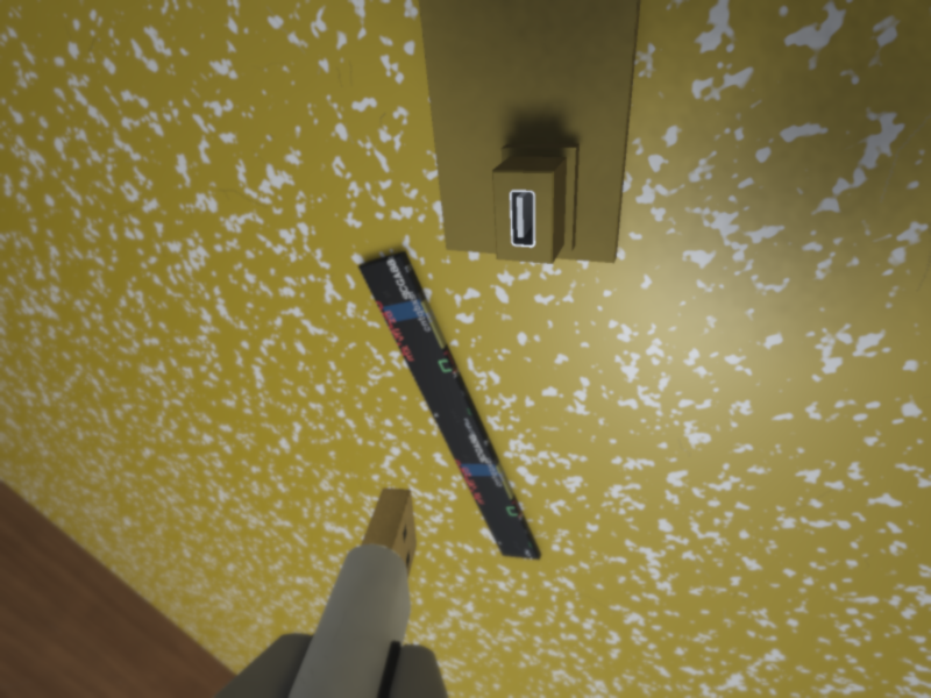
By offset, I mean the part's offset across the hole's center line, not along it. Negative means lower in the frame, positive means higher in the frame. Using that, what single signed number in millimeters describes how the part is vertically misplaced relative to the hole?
-23.7 mm
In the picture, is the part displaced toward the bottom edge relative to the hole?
Yes
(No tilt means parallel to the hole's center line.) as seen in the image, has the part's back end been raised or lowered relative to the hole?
it's been raised.
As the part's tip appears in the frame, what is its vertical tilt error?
Tip tilted down
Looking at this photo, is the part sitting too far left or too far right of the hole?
It's sitting too far right.
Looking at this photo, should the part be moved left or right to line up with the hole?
It should be moved left.
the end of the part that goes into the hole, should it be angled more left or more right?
right
